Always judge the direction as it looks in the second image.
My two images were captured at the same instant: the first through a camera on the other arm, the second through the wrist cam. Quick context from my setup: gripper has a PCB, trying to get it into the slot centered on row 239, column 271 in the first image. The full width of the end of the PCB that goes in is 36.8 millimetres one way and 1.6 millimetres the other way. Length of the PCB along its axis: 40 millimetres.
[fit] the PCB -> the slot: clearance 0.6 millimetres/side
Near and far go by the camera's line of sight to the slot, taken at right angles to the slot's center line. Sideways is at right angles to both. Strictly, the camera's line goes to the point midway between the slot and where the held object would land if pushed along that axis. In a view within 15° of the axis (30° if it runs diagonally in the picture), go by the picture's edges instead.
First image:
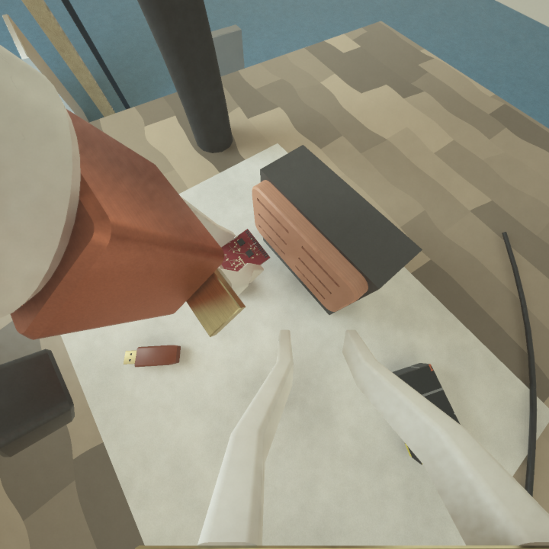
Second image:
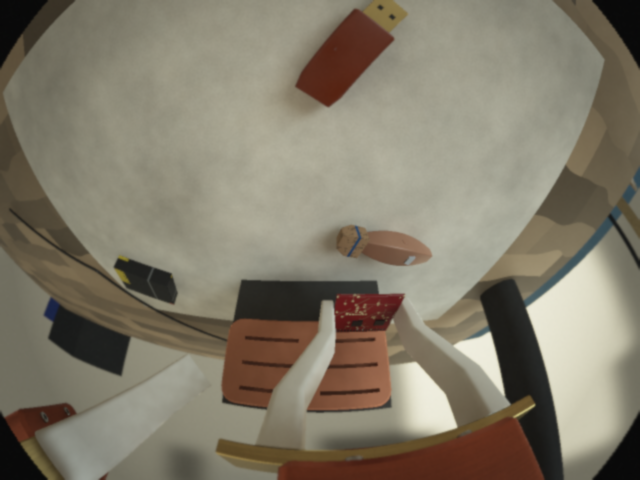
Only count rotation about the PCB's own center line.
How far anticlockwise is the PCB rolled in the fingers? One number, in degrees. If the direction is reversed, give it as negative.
0
